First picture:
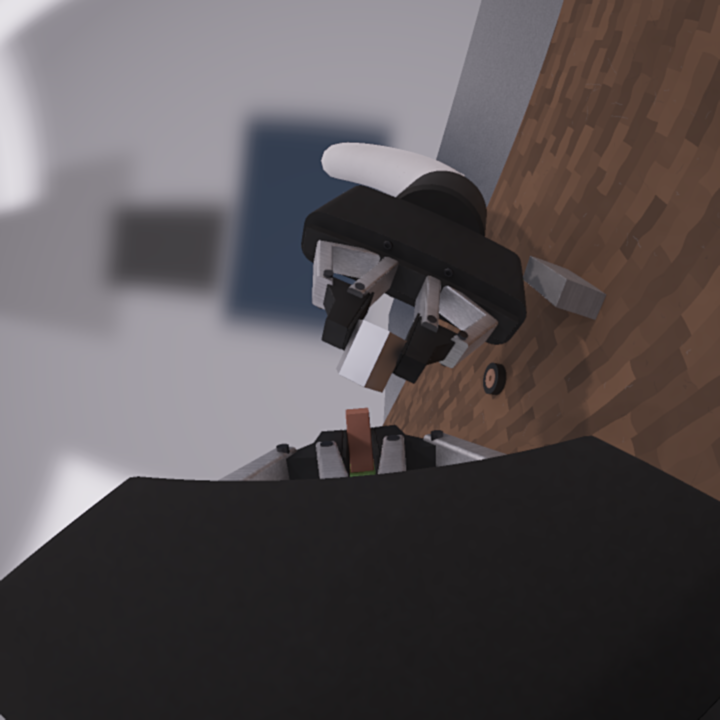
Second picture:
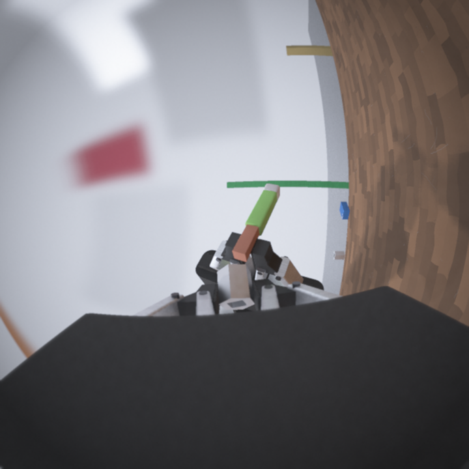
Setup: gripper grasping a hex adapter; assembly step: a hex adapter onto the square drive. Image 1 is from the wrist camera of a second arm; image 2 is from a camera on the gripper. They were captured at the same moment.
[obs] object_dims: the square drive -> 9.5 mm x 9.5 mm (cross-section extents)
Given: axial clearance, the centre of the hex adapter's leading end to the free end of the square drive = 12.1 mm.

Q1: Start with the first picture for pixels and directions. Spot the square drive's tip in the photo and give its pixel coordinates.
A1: [357, 410]
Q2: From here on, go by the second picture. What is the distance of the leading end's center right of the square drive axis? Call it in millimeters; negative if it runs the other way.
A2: +1.5
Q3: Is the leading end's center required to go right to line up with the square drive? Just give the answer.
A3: No
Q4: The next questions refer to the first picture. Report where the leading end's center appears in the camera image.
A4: [358, 381]
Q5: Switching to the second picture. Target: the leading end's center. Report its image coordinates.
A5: [234, 271]
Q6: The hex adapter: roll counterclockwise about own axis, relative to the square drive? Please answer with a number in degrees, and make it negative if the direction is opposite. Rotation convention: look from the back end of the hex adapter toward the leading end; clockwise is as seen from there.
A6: +9
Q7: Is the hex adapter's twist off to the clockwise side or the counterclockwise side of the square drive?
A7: counterclockwise
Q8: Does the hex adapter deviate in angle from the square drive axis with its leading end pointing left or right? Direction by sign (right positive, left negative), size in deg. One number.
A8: -28
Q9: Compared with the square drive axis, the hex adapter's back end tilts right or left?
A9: Right
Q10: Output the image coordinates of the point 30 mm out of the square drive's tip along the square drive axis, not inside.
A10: [219, 294]
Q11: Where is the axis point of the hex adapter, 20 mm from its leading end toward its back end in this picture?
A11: [236, 300]
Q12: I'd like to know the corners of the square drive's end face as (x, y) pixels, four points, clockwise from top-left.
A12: [232, 250], [245, 254], [246, 262], [234, 258]
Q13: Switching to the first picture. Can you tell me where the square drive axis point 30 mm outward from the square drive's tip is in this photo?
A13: [350, 336]
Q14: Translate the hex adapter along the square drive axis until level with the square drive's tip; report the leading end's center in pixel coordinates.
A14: [361, 410]
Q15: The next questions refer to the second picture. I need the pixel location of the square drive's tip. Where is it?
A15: [239, 256]
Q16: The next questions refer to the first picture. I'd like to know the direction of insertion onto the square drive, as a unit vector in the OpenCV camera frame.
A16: [0.08, 0.99, 0.06]
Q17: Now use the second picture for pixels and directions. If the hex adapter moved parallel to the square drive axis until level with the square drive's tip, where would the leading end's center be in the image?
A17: [241, 257]
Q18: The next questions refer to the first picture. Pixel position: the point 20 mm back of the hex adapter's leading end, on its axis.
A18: [379, 335]
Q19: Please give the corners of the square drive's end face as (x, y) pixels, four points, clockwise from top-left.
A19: [345, 409], [368, 407], [369, 412], [345, 414]
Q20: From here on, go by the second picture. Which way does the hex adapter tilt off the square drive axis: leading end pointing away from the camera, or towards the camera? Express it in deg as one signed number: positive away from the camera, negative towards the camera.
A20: +11
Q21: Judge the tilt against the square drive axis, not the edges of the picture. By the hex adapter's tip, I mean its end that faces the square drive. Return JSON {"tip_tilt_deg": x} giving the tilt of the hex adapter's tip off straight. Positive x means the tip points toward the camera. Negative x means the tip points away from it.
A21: {"tip_tilt_deg": -11}
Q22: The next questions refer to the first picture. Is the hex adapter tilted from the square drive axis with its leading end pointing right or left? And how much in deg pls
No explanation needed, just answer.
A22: Left, 30°
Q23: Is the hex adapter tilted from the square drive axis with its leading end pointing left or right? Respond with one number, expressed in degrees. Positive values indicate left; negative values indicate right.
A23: +30
